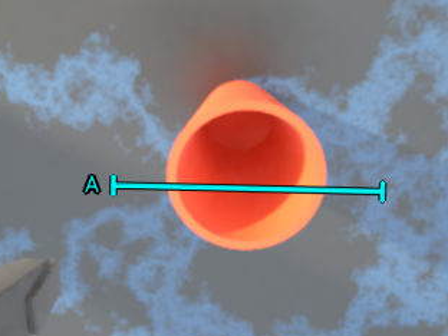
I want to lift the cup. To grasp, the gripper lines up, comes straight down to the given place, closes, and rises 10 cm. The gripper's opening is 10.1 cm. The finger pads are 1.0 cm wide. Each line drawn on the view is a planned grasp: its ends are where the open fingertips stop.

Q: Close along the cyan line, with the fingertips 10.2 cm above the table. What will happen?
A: The fingers miss it, and close on air.
